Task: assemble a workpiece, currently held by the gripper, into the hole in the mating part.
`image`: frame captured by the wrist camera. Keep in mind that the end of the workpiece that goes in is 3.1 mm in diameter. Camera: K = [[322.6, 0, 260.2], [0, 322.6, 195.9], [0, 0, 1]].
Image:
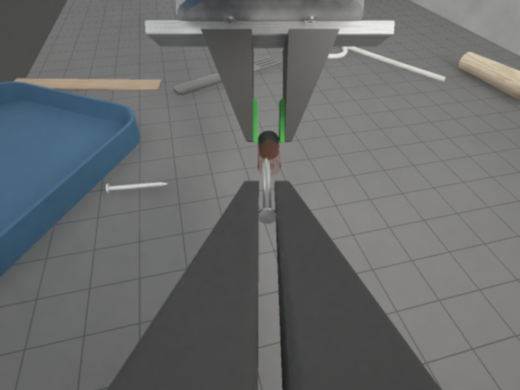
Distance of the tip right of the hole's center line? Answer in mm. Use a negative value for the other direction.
-1

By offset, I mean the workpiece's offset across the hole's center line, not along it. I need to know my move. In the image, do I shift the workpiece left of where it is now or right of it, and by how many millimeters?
Right of it, 1 mm

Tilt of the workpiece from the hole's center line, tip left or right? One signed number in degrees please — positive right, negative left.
0.0

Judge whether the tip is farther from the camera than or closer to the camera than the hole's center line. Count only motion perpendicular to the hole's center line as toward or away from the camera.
closer
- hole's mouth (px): [269, 166]
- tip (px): [266, 158]
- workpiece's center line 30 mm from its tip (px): [267, 203]
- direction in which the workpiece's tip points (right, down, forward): [0.00, -0.64, 0.77]
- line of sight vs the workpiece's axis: 33.1 deg
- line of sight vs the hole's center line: 34.6 deg
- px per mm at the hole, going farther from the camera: 1.8
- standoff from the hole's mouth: 1 mm
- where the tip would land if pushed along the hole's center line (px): [266, 157]
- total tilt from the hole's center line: 0.0 deg
